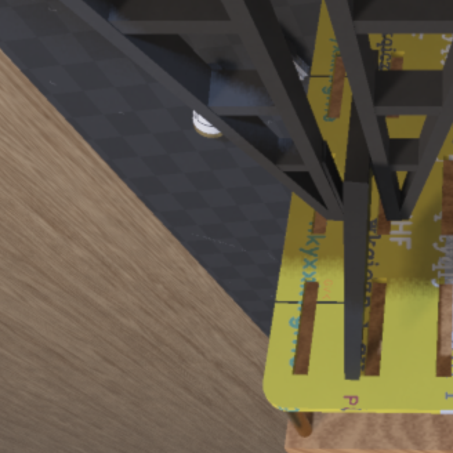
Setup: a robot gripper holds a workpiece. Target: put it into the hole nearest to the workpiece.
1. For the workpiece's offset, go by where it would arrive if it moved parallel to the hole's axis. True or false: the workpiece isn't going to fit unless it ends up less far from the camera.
False
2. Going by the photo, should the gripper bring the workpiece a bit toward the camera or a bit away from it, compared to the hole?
A bit away from the camera, 2.3 mm.
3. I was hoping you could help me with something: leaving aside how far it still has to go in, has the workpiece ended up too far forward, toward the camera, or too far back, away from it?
forward
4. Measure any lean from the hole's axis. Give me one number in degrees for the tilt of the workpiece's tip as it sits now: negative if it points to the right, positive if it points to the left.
+8°
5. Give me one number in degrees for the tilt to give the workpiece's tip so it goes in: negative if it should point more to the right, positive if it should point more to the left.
-8°
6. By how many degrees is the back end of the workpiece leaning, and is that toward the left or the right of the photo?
8°, toward the right.
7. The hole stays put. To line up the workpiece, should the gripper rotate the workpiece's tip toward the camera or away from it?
Rotate the tip 2° toward the camera.
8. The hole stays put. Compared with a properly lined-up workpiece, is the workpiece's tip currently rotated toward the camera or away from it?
The tip is rotated 2° away from the camera.
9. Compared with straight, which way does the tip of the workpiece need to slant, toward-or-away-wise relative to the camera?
Toward the camera
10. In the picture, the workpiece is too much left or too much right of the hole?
Too much left
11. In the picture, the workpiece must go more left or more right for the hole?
More right
